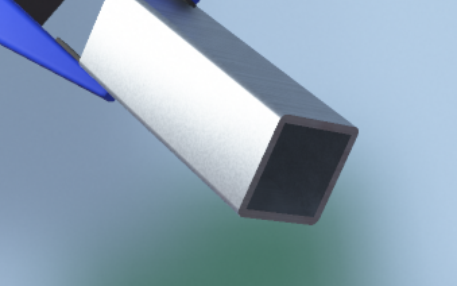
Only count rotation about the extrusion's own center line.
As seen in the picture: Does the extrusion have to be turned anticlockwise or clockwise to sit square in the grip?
Clockwise
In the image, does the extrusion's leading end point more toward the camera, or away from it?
Toward
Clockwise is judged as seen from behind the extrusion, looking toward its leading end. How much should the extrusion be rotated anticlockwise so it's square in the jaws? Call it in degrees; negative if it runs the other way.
22
